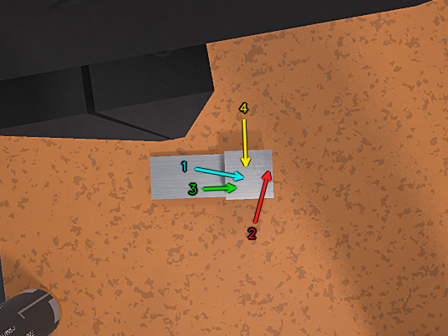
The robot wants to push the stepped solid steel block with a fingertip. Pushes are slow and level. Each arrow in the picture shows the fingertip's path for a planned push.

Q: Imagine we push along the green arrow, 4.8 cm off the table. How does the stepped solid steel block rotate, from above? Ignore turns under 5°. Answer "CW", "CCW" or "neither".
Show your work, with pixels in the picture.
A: The push goes from [204, 189] to [234, 187].
In the picture, it goes mostly right.
The center of mass is at [228, 175].
The push's line passes below the center of mass.
Pushing right, below the center of mass, turns it counterclockwise.
Answer: CCW
